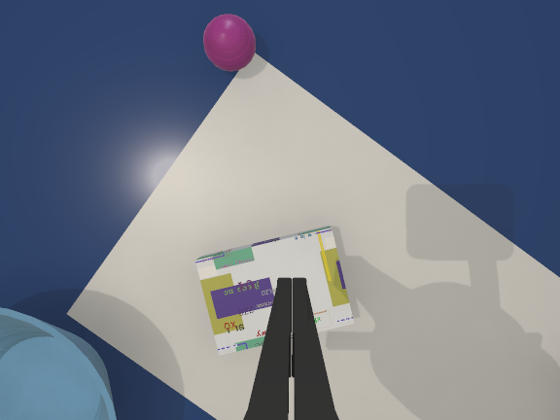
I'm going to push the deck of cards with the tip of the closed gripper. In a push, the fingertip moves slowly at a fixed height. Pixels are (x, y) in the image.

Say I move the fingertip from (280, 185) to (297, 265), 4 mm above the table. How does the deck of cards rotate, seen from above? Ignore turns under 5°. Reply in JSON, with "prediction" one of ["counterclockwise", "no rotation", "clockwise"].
{"prediction": "clockwise"}
